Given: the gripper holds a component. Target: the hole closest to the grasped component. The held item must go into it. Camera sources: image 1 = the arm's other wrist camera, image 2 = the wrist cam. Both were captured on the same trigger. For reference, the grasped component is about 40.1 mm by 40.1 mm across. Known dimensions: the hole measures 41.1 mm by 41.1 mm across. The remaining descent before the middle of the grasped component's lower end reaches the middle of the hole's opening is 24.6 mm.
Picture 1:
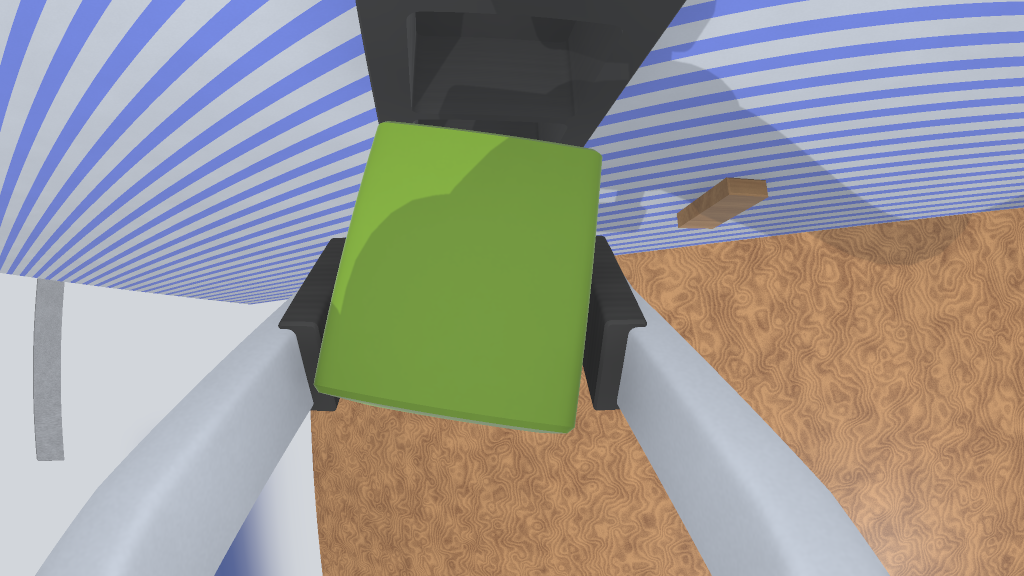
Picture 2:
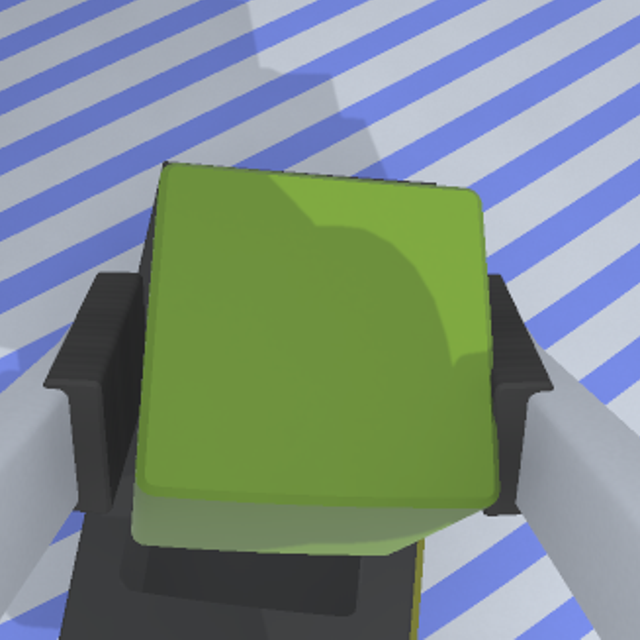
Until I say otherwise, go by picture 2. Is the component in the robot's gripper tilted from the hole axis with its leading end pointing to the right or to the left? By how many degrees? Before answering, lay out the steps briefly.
Leading end at [268, 426]
30 mm back along its center line: [300, 372]
If it were straight, that would be at [260, 343]
The difference has a component of 35.4 px to the right
At about 7.76 px/mm, that's 35.4 / 7.76 = 4.6 mm
Its tail end leans asin(4.6 / 30) = 9° that way, so its leading end points to the left
=> 9° left
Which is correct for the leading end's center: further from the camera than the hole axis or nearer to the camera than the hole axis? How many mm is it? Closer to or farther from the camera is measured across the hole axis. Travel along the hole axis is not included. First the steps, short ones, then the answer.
Picture 2: leading end at [268, 426], hole at [251, 493]
Picture 1: leading end at [488, 183], hole at [504, 72]
Let g be the gap along the axis, d the offset away from picture 2's camera, and s the offset to the right in picture 2
s ≈ 4.2 mm
In picture 2 it looks 10.0 mm out along the axis: 0.31 g + 0.95 d - 0.04 s = 10.0
In picture 1 it looks 22.5 mm out along the axis: 0.85 g + 0.53 d + 0.06 s = 22.5
Solving: g = 24.5 mm, d = 2.7 mm
=> 2.7 mm further
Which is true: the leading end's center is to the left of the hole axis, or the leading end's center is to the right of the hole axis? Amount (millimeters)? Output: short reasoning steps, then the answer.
Leading end at [268, 426], hole at [251, 493]
Gap along the axis ≈ 24.6 mm
Pushed straight in, it lands at [273, 476]
Its miss has a component of 24.1 px to the right
Scale that way ≈ 5.69 px/mm
Offset = 24.1 / 5.69 = 4.2 mm
=> 4.2 mm right
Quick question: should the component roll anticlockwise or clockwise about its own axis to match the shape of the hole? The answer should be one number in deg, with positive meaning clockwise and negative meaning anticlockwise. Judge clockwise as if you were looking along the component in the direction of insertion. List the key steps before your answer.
Across its leading end, its midline runs from [145, 417] to [388, 432]
Matched to the hole, that would run from [147, 405] to [387, 444]
So it's rolled about 6° anticlockwise
=> 6
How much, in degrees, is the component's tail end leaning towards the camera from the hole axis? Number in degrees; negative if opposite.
9
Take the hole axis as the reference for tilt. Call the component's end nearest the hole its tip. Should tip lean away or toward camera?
toward
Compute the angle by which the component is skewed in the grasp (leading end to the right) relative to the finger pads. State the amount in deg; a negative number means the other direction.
-9
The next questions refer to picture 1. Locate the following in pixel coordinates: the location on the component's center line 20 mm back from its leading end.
[472, 274]
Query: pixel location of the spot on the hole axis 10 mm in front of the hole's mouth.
[505, 112]
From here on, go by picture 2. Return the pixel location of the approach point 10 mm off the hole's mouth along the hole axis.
[248, 476]
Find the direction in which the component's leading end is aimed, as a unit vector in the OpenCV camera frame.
[-0.14, 0.55, 0.83]
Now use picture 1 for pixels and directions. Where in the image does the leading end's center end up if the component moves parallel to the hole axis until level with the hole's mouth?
[487, 80]
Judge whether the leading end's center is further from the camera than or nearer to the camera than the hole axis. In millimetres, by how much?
3.3 mm further
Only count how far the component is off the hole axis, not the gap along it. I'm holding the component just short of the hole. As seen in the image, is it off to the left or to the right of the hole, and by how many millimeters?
To the left, 3.9 mm
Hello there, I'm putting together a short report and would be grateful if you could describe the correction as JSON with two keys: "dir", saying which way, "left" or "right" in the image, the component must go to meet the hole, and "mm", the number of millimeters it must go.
{"dir": "right", "mm": 3.9}
